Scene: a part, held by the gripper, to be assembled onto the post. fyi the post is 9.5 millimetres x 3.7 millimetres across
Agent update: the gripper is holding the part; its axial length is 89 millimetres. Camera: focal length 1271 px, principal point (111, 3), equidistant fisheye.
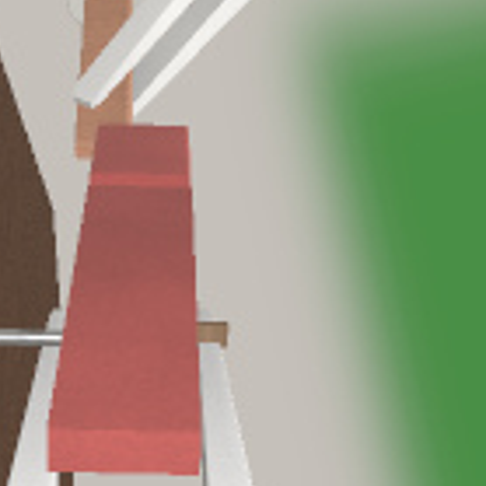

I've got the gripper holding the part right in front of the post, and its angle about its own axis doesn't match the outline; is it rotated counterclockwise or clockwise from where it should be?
It's rotated 7° clockwise from where it should be.
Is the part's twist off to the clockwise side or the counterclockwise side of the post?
clockwise
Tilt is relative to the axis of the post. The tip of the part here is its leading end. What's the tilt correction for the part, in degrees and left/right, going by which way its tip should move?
2° left
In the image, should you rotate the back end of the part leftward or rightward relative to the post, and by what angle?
Rightward, 2°
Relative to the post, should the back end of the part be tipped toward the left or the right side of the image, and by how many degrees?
Toward the right side, 2 degrees
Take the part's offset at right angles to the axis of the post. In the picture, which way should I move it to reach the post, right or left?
left
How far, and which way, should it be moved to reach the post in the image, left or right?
6.6 mm left
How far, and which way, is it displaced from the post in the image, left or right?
6.6 mm right
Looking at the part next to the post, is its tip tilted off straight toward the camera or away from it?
Its tip is tilted off away from the camera.
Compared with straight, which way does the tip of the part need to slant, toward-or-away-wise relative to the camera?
Toward the camera
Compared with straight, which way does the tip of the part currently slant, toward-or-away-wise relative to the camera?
Away from the camera
